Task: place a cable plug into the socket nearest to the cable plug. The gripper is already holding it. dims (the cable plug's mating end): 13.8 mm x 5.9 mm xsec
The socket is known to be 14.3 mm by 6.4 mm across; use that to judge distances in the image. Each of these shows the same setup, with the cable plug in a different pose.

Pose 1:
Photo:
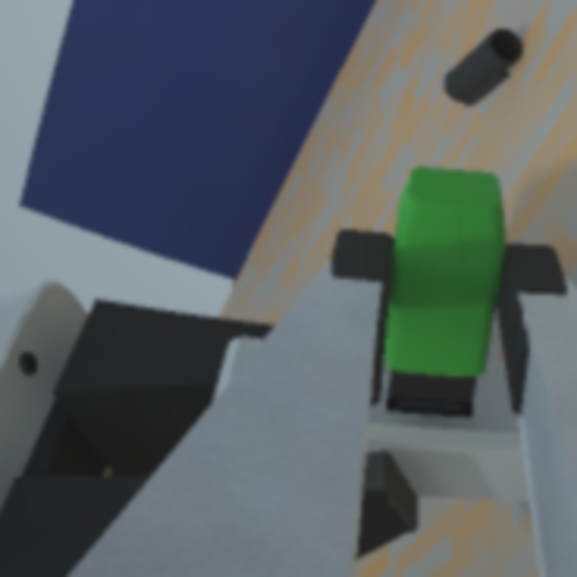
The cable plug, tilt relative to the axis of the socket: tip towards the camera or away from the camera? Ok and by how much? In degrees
0 degrees

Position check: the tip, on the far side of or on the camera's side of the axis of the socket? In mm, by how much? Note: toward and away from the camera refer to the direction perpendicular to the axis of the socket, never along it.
0 mm

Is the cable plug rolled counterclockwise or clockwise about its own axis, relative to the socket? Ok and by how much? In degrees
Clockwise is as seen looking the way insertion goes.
0 degrees

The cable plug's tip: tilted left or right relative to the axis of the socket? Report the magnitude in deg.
0 degrees

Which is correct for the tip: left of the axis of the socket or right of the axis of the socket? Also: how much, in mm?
0 mm

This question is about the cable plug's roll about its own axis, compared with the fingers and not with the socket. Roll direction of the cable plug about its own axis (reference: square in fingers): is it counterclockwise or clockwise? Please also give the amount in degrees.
0 degrees

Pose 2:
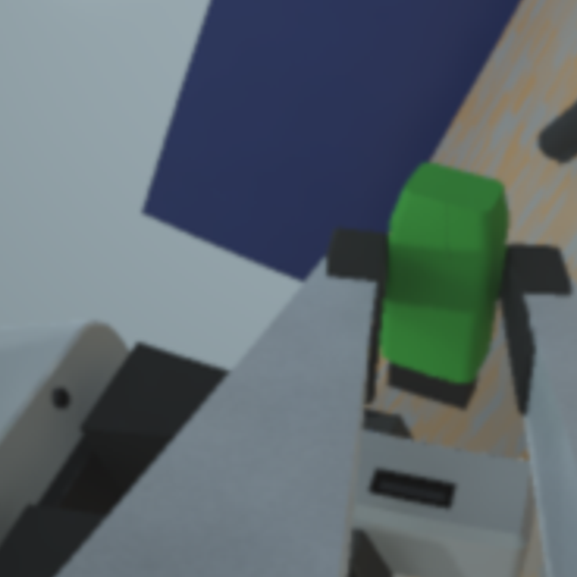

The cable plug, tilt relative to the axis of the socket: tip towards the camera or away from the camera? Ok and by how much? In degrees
0 degrees

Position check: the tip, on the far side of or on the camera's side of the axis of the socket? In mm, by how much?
6 mm to the far side

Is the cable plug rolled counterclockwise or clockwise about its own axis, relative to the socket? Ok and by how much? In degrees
9 degrees clockwise

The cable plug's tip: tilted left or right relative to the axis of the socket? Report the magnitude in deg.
0 degrees

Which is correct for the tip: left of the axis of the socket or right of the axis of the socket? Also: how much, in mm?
1 mm right

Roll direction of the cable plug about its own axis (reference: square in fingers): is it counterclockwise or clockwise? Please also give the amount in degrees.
19 degrees clockwise

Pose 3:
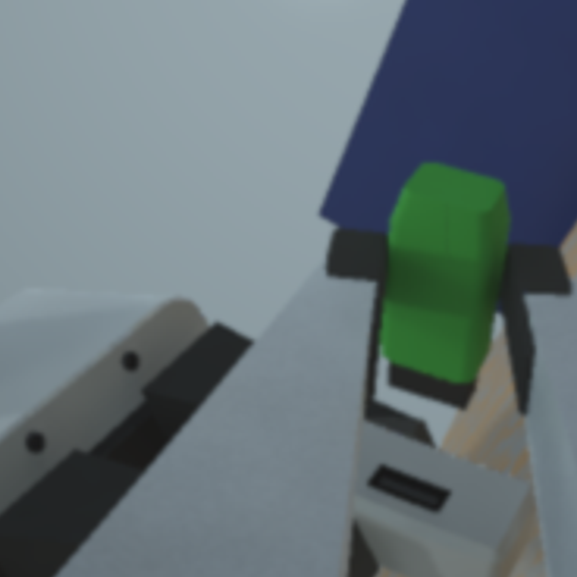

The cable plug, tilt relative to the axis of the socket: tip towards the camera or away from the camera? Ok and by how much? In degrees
0 degrees

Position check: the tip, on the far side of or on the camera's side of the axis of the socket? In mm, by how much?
1 mm to the far side

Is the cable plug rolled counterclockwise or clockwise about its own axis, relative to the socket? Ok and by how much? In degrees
3 degrees counterclockwise

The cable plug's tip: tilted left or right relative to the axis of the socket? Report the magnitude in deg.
0 degrees

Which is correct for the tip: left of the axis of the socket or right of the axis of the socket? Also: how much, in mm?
2 mm right

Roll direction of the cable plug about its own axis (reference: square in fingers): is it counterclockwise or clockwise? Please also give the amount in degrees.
20 degrees clockwise

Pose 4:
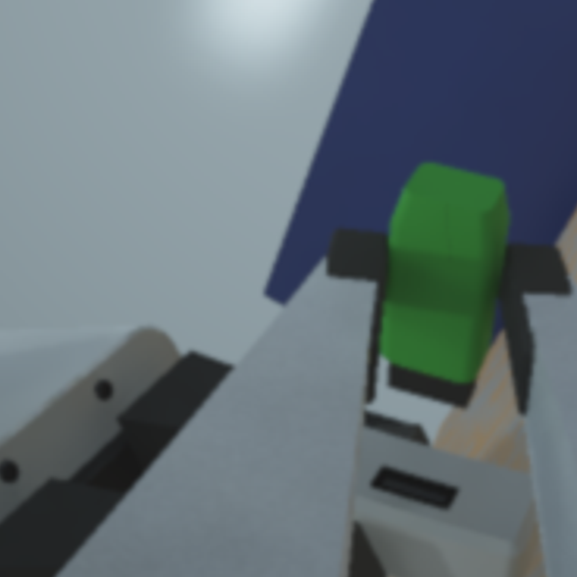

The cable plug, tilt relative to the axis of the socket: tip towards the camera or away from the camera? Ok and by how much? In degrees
6 degrees away

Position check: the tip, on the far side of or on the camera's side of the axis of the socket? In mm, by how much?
5 mm to the far side

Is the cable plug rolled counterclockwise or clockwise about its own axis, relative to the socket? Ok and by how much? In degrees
2 degrees counterclockwise

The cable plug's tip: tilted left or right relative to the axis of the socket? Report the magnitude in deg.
1 degree left

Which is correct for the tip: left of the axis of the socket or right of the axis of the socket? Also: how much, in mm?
1 mm right

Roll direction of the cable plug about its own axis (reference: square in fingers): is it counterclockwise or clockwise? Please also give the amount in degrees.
17 degrees clockwise
